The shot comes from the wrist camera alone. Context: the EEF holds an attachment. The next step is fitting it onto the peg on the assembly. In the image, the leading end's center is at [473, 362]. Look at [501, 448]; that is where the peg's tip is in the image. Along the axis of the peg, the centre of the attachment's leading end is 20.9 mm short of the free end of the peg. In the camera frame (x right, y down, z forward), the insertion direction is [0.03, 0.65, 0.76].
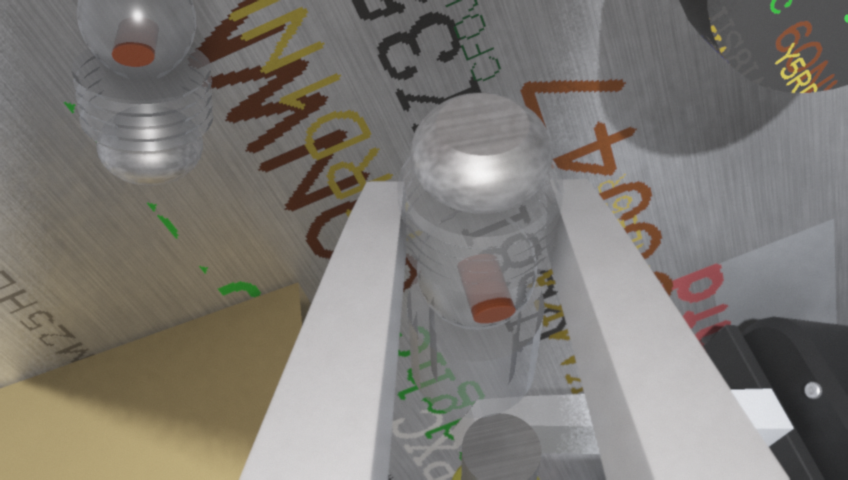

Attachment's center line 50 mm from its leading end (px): [479, 208]
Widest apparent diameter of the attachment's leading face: 124 px
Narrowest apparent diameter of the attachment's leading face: 106 px
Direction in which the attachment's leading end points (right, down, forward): [0.03, 0.65, 0.76]
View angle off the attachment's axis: 32°
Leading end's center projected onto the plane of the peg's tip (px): [471, 408]

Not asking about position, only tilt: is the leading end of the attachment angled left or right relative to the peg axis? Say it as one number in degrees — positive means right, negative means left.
0

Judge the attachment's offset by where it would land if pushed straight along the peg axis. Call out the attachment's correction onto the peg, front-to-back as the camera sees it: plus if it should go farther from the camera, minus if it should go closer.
-9.6 mm

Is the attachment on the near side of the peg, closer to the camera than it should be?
No
